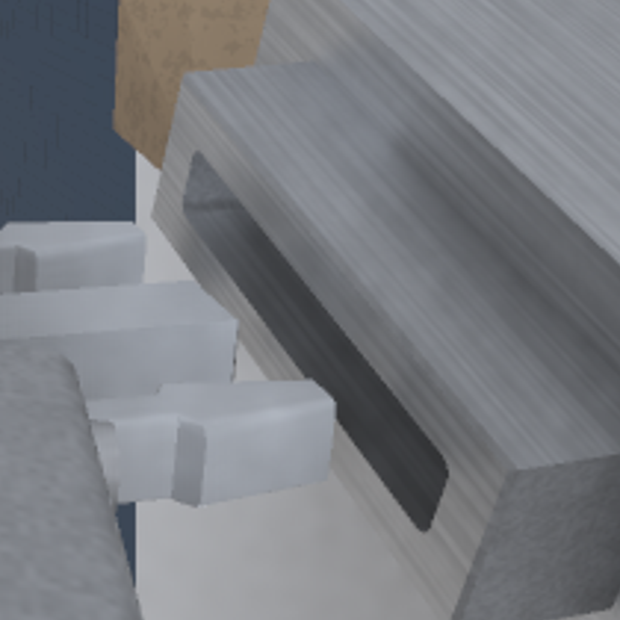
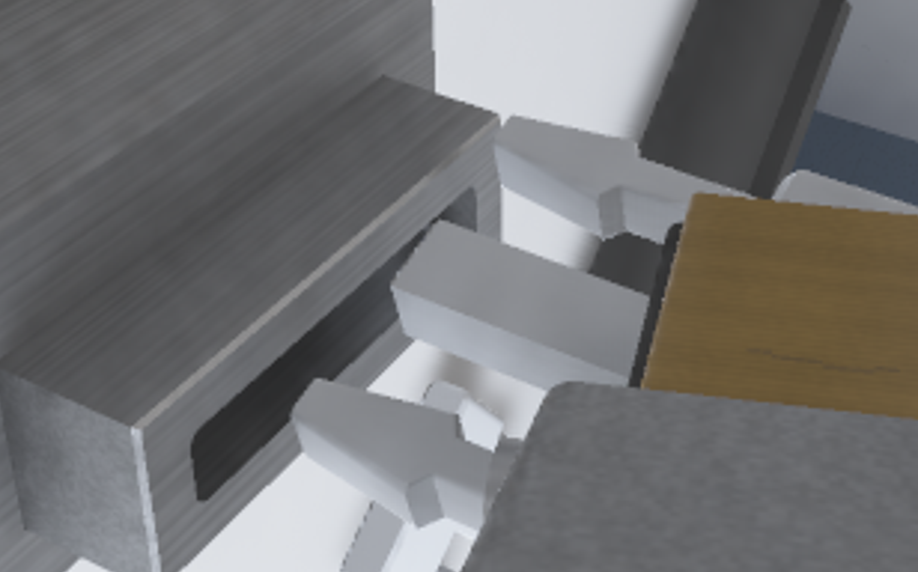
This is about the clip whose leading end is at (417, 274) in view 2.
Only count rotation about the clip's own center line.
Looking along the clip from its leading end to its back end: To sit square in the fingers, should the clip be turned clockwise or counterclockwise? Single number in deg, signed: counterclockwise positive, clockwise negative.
16
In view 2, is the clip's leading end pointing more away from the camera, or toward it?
away
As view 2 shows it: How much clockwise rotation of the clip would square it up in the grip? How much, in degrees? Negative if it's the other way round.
16
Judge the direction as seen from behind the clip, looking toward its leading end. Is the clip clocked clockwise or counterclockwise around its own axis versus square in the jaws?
counterclockwise
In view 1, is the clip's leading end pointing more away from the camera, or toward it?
away
